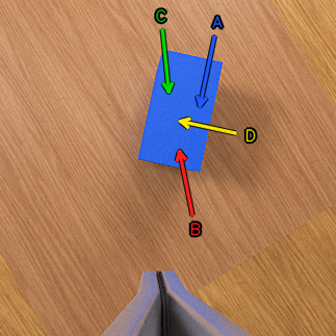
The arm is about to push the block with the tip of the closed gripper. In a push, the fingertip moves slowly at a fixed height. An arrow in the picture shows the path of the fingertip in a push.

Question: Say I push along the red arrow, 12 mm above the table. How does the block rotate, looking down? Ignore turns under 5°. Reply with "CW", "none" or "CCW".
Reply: none
